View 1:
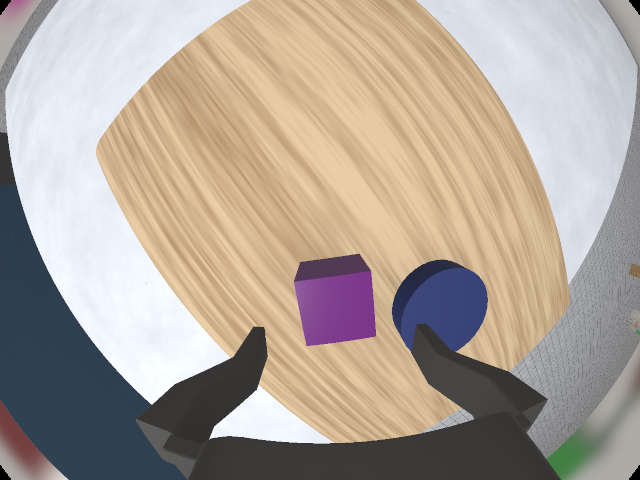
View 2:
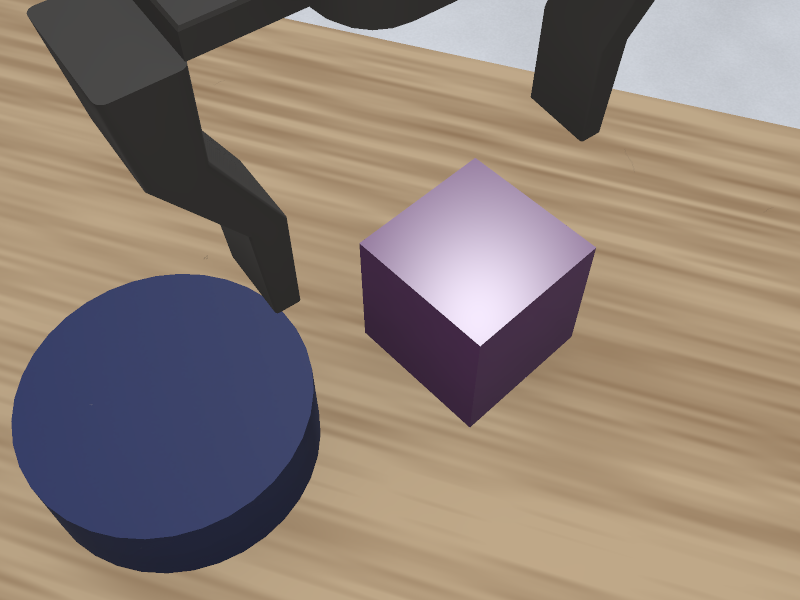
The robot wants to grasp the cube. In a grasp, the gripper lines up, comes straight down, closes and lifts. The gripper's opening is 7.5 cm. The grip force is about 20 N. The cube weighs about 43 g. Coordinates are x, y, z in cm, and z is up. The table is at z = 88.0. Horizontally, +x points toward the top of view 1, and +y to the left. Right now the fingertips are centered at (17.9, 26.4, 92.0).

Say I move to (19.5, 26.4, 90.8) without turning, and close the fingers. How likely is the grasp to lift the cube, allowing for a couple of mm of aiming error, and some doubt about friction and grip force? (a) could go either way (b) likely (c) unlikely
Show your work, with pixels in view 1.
Open fingertips: (269, 304) and (411, 302)
Their height above the table: 2.8 cm
Way in: clear.
The fingers overlap it by 0.8 cm from their tips.
Width at the pads: 3.7 cm
Once gripped, the pads press on it about 5° from head-on.
Weight: about 43 g
Center of mass: (335, 297), 0.0 cm horizontally from the middle of where it's gripped
The pads can hold that.
Answer: b

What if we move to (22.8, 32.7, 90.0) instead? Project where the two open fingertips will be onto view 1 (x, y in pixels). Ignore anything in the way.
(168, 239) and (291, 238)

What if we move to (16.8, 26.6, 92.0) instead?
(264, 359) and (406, 356)

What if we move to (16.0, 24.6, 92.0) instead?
(303, 372) and (436, 363)

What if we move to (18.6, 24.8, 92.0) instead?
(298, 332) and (443, 324)

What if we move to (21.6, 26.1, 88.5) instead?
(279, 254) and (405, 254)
